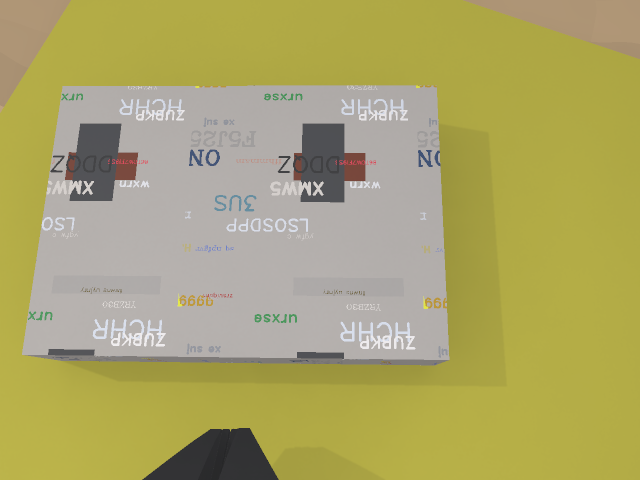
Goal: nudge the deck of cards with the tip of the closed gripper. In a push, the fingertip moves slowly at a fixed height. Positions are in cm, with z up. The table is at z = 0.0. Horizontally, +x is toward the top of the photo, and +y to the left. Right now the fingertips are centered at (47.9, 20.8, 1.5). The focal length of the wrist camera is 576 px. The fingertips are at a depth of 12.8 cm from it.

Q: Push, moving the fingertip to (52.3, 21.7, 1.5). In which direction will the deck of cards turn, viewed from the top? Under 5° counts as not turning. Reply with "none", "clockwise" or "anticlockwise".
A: clockwise

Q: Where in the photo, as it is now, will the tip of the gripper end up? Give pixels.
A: (202, 248)

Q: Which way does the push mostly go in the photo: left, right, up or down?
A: up
